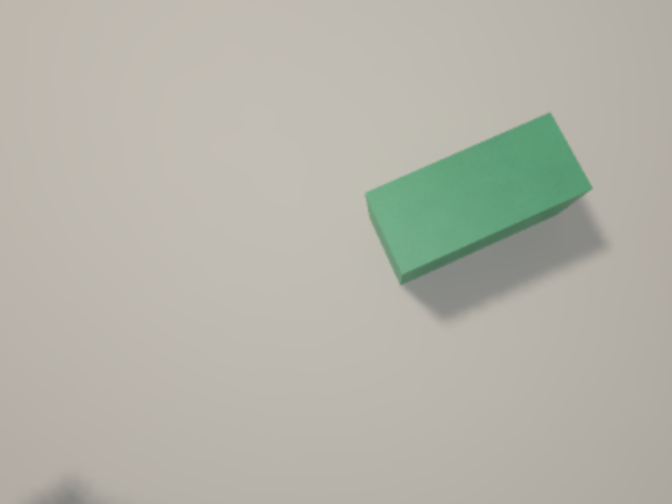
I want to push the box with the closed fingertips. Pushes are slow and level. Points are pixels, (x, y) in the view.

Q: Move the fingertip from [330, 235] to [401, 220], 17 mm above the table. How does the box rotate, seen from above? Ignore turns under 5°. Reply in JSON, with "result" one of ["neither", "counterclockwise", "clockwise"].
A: {"result": "neither"}
